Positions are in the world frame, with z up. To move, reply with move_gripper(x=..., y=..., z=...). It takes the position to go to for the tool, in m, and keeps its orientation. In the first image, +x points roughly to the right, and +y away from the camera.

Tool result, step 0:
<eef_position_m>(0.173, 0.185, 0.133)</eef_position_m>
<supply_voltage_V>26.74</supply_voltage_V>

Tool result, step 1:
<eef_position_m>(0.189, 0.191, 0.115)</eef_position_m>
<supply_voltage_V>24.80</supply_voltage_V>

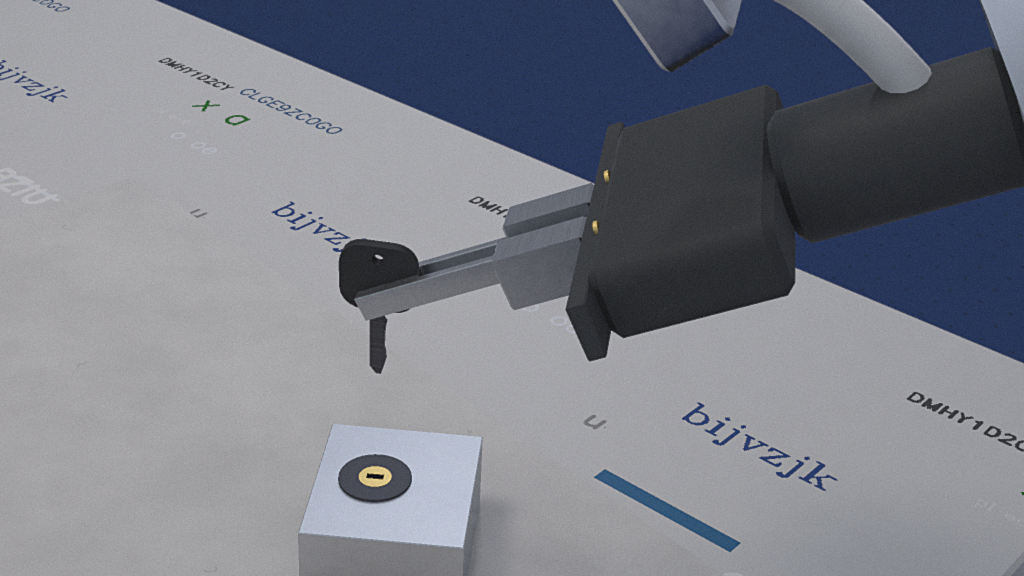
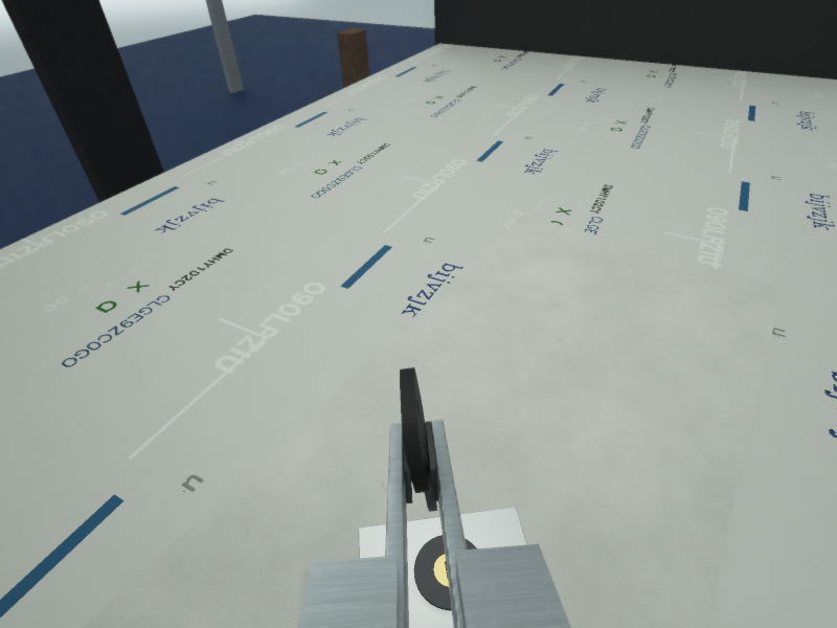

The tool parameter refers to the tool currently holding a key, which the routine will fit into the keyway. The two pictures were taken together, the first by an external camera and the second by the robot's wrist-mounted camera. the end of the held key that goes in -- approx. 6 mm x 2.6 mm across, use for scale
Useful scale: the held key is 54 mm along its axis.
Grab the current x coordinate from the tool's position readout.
0.189 m
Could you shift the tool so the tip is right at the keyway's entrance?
move_gripper(x=0.187, y=0.197, z=0.064)
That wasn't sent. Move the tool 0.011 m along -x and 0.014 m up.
move_gripper(x=0.178, y=0.191, z=0.129)
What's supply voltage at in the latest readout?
24.80 V
